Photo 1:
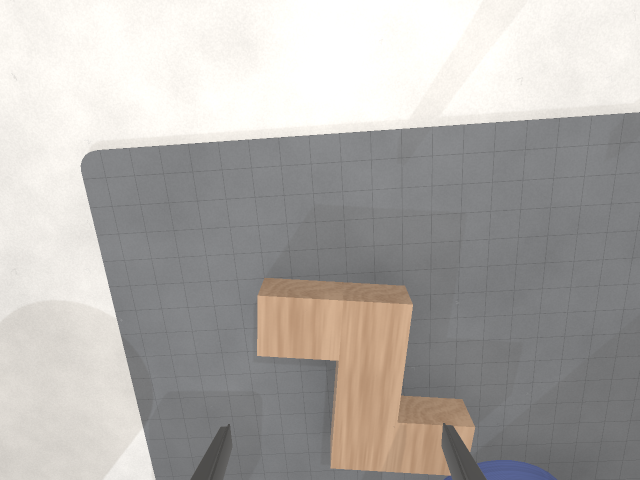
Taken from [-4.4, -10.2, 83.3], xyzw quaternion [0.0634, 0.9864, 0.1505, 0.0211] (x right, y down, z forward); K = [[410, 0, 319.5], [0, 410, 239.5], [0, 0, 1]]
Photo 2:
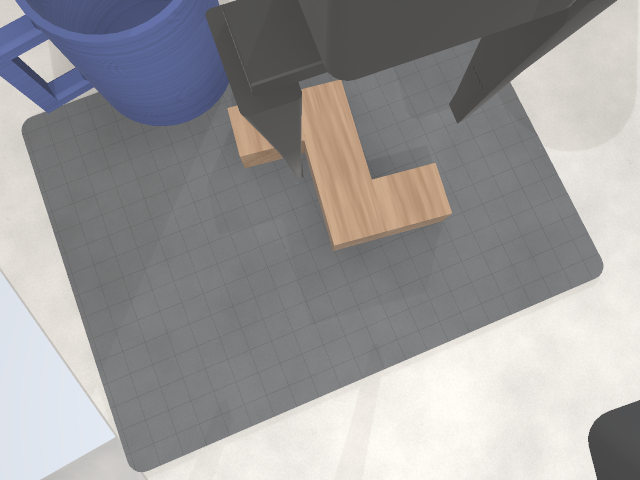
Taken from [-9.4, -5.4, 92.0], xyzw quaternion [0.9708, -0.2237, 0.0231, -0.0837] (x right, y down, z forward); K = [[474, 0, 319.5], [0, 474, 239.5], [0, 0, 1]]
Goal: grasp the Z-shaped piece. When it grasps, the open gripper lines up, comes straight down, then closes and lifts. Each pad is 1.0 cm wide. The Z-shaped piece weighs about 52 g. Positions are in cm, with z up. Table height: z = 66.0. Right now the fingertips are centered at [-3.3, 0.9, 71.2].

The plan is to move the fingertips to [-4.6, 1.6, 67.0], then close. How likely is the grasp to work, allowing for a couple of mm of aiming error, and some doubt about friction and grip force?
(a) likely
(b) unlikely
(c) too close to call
a
